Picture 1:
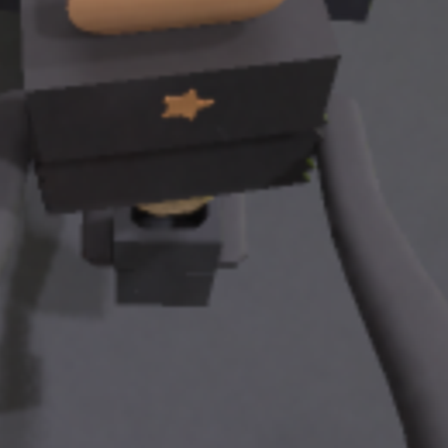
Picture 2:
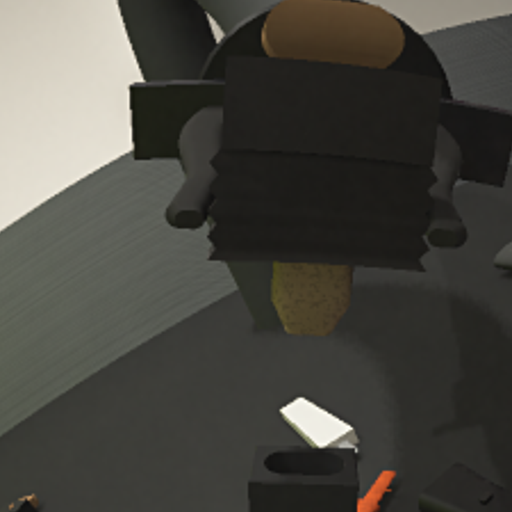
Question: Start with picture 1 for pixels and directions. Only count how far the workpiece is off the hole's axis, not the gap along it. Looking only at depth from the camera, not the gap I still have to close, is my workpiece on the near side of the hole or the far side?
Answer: It's on the near side.
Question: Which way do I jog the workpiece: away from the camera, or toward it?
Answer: away
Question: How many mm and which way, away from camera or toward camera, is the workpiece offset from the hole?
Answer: 9 mm toward the camera.
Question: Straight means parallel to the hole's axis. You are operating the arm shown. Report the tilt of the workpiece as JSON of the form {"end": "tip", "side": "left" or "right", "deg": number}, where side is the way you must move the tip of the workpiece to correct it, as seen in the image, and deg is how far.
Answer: {"end": "tip", "side": "left", "deg": 2}
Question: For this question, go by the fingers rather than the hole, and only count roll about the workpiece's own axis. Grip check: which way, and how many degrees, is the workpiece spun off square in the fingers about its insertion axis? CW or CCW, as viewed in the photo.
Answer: CCW 8°
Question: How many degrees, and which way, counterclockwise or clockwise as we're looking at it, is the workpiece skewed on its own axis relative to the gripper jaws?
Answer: 8 degrees counterclockwise
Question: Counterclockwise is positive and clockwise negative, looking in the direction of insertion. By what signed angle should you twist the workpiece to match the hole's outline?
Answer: -8°
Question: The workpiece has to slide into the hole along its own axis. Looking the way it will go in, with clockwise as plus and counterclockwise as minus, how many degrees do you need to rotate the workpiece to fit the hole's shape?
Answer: +8°
